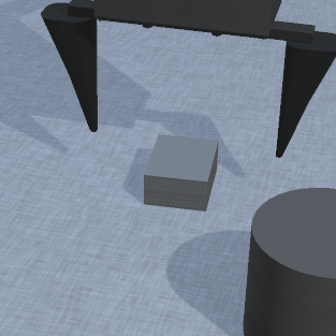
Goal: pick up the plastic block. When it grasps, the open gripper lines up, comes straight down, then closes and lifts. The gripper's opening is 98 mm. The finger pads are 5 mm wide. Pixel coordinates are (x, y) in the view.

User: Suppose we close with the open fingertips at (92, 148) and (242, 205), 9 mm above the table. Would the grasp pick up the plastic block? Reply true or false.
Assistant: true
